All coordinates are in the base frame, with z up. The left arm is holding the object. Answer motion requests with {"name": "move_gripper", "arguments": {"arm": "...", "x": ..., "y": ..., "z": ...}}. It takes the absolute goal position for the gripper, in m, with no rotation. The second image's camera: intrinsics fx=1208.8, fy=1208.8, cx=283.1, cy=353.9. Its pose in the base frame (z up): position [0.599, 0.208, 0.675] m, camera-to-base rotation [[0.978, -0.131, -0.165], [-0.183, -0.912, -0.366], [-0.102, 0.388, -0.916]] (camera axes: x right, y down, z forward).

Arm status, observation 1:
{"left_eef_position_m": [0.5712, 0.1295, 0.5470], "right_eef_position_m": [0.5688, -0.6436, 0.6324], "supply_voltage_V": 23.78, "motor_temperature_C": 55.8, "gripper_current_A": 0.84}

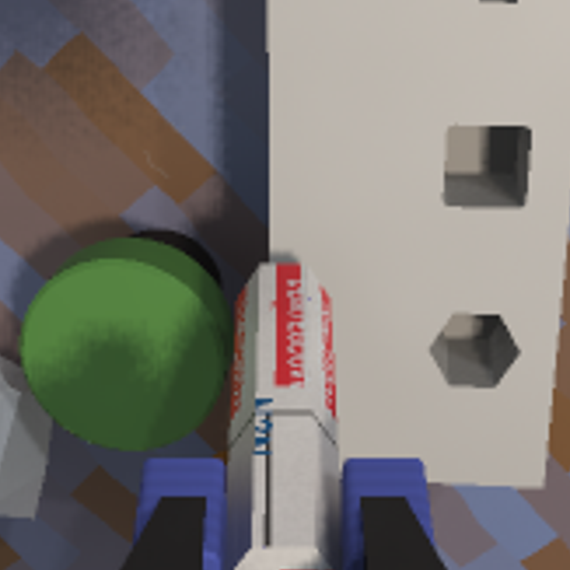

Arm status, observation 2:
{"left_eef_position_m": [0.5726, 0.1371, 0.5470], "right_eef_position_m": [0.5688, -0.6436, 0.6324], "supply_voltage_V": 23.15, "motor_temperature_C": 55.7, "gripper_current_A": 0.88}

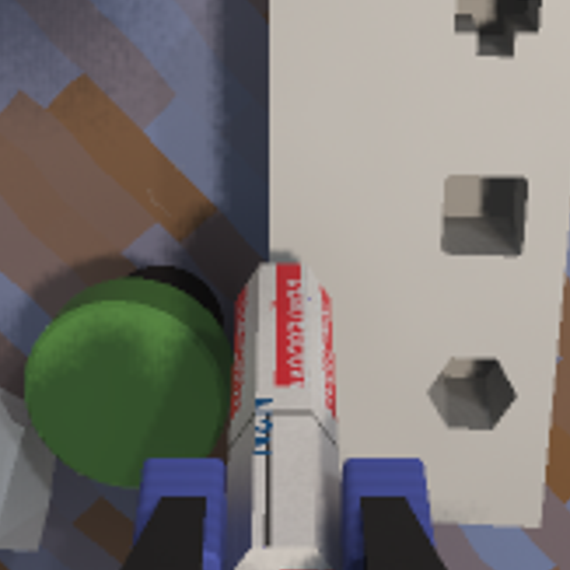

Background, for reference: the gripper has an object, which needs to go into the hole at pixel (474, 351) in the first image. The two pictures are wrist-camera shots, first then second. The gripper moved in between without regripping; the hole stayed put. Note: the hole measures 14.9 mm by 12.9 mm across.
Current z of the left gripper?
0.5470
